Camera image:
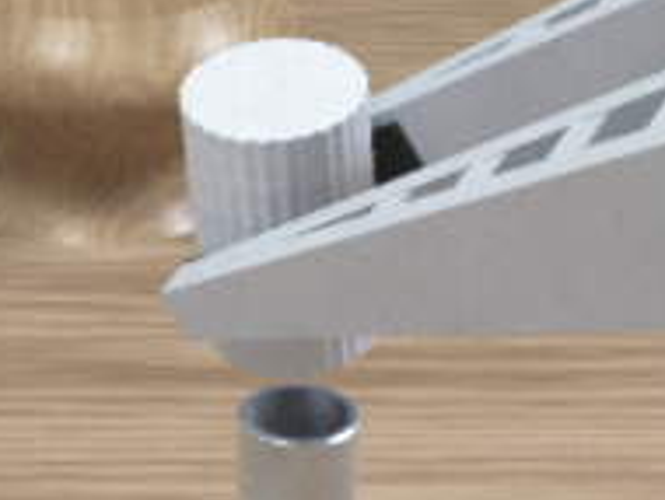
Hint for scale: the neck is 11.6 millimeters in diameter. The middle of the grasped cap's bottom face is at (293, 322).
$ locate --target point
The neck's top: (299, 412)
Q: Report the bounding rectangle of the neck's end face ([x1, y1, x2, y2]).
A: [238, 382, 360, 444]
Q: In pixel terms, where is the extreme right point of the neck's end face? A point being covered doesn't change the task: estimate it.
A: (360, 415)
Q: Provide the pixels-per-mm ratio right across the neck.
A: 10.6
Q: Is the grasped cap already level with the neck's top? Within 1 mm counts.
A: No
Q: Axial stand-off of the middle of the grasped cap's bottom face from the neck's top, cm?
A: 0.9 cm
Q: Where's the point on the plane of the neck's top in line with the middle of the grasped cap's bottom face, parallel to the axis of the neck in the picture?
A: (290, 407)
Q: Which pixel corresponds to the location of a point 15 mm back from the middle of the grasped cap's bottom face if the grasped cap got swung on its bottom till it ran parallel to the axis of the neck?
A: (298, 177)
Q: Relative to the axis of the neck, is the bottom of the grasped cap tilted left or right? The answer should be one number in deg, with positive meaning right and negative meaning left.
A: 5.5
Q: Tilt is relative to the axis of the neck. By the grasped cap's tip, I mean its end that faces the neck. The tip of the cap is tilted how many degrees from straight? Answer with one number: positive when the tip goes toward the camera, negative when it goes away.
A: -10.0°
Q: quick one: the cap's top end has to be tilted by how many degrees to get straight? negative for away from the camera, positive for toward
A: -10.0°
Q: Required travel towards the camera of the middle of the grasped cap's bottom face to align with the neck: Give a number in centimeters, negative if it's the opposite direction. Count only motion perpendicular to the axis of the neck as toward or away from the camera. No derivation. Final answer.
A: 0.1
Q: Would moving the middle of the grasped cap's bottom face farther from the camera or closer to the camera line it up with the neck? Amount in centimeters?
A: 0.1 cm closer
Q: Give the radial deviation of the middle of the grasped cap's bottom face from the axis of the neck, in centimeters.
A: 0.1
